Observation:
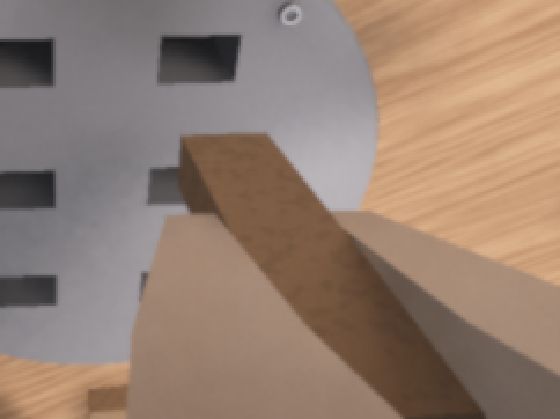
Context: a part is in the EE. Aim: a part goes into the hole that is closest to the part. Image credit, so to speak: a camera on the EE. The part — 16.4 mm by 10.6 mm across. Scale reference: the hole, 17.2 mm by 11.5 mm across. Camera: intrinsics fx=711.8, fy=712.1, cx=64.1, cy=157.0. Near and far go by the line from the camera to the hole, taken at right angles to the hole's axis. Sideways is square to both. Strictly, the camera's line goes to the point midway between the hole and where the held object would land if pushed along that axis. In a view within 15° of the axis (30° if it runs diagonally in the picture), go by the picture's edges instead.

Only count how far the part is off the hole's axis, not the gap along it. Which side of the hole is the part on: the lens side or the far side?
the far side
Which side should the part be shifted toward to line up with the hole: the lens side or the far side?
the lens side
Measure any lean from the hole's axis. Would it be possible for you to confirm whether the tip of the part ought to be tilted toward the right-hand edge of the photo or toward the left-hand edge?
It ought to be tilted toward the right-hand edge.
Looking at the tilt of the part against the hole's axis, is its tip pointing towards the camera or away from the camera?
Away
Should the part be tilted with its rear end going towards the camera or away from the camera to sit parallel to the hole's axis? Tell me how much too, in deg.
Away, 9 deg
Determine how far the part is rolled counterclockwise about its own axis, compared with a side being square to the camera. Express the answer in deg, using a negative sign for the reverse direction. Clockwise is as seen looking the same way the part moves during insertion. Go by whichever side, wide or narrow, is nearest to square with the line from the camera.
-32
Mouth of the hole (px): (198, 59)
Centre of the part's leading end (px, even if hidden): (220, 157)
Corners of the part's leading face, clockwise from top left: (183, 136), (261, 134), (256, 178), (180, 180)
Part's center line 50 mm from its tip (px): (319, 322)
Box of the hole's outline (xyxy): [156, 34, 241, 84]
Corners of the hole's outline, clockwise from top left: (160, 36), (241, 34), (234, 82), (156, 84)
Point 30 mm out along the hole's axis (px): (231, 136)
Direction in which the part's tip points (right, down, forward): [-0.06, -0.42, 0.90]
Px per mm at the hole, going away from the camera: 4.0
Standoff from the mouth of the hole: 25 mm
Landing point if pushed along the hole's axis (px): (194, 92)
